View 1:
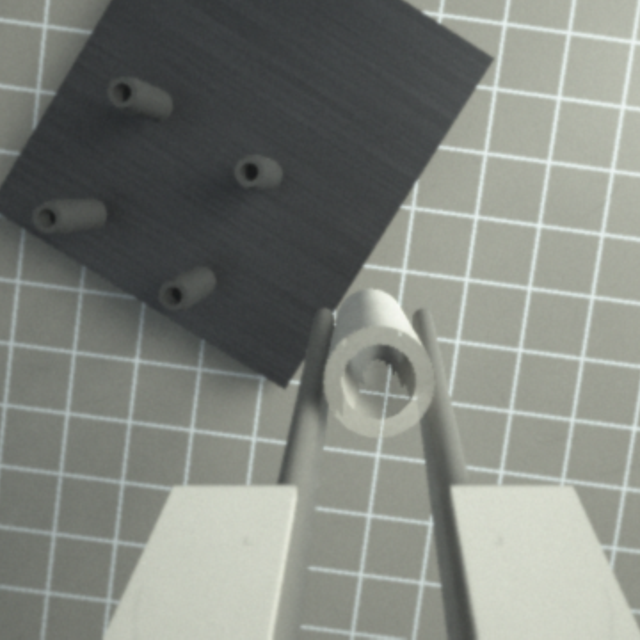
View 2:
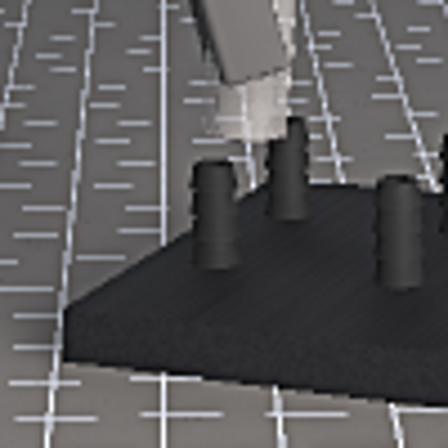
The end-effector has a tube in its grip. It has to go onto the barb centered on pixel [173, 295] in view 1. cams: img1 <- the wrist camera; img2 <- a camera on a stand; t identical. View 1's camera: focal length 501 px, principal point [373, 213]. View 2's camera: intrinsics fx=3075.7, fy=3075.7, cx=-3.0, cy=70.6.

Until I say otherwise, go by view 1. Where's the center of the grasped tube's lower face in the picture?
[369, 322]
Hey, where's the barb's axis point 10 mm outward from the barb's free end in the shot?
[157, 304]
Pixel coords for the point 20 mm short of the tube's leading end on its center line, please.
[372, 341]
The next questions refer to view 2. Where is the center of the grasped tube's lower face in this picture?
[244, 130]
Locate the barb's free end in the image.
[213, 163]
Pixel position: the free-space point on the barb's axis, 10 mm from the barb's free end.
[212, 115]
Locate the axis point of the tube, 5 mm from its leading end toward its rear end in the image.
[246, 104]
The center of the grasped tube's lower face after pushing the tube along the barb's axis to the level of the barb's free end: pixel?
[246, 233]
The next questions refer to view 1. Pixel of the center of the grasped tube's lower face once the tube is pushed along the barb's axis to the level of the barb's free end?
[370, 303]
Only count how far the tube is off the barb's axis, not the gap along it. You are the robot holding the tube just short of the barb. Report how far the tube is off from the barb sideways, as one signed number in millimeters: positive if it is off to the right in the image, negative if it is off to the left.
+53.5 mm
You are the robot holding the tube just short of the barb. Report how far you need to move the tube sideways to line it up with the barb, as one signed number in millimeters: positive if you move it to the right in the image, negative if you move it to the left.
-53.5 mm
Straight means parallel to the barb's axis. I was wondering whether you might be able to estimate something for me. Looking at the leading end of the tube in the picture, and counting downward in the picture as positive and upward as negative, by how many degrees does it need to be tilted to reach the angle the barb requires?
-4.7°
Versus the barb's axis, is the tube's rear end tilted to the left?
no
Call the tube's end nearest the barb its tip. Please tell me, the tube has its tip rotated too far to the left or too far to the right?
Too far to the left.
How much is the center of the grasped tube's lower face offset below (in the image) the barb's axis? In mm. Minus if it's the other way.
2.1
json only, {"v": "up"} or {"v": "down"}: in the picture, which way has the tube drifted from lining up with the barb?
{"v": "down"}
